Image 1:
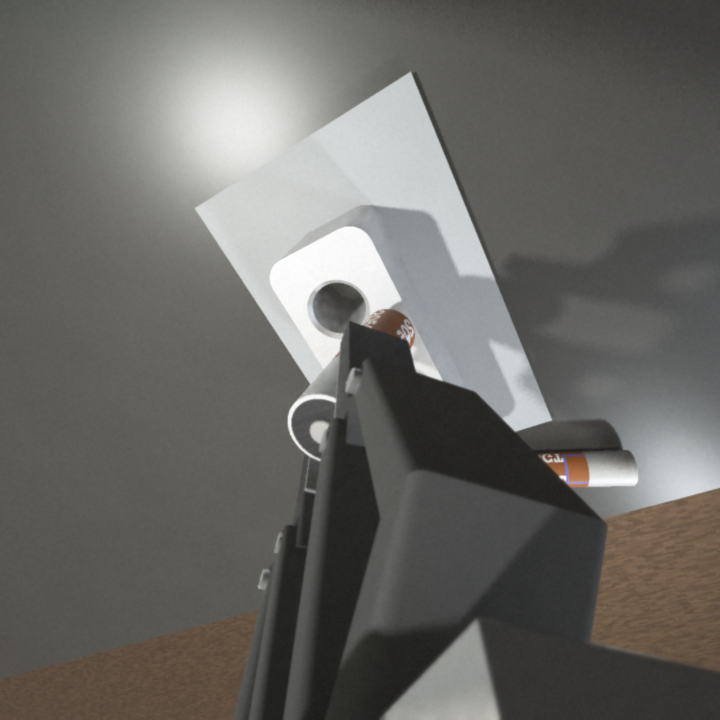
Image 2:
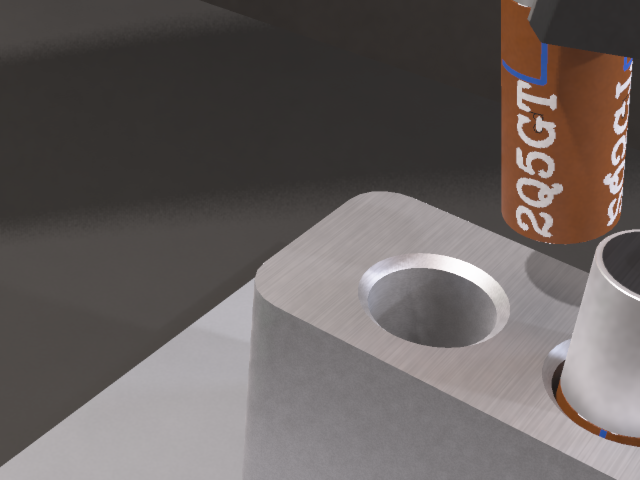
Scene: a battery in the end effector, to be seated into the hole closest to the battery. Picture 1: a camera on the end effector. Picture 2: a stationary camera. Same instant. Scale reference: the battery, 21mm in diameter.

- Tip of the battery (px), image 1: (388, 333)
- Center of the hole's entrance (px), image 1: (338, 310)
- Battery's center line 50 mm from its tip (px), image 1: (349, 393)
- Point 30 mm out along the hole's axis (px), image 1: (324, 341)
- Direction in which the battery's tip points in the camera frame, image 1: [0.29, -0.41, 0.86]
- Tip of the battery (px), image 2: (560, 210)
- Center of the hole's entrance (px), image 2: (433, 297)
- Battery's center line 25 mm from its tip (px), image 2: (565, 88)
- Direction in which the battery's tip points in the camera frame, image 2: [0.10, 0.80, 0.59]
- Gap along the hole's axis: 0.0153 m
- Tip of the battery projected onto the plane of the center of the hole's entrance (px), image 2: (543, 278)
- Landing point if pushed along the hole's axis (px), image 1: (391, 318)
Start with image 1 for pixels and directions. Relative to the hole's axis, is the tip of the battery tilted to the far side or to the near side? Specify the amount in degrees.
Far side, 1 deg
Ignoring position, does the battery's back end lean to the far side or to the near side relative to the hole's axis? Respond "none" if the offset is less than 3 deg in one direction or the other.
none
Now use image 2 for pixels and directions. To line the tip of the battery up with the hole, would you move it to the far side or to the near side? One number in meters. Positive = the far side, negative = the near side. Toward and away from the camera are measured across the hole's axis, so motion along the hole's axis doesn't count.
-0.0132
